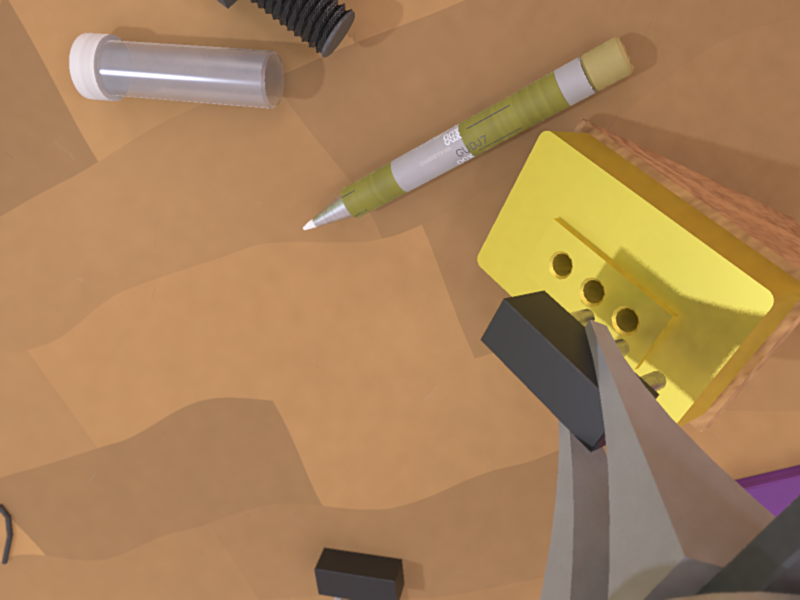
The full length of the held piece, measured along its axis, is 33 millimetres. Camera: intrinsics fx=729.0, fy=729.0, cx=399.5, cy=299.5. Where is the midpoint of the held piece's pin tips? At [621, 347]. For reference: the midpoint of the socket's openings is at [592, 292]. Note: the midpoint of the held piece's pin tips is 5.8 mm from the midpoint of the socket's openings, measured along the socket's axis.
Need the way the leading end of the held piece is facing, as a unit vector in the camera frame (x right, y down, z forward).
[0.73, -0.13, 0.68]

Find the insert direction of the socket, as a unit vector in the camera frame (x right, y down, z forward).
[0.73, -0.13, 0.68]

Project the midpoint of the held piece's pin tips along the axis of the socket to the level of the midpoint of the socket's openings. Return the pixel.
[632, 344]

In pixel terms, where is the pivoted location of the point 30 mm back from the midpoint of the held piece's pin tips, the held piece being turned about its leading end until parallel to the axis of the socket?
[551, 370]

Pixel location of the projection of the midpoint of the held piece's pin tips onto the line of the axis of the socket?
[579, 294]

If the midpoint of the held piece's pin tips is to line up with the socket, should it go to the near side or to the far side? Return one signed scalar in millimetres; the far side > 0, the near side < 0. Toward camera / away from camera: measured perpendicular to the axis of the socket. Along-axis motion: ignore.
7.2

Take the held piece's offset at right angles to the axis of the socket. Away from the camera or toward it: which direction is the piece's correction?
Away from the camera.

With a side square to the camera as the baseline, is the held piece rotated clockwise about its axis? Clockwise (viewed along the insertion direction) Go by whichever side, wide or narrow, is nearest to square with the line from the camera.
No

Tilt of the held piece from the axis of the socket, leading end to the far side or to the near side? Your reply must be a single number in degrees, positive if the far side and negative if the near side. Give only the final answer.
0

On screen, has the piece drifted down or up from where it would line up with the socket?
Down

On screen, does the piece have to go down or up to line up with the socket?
Up
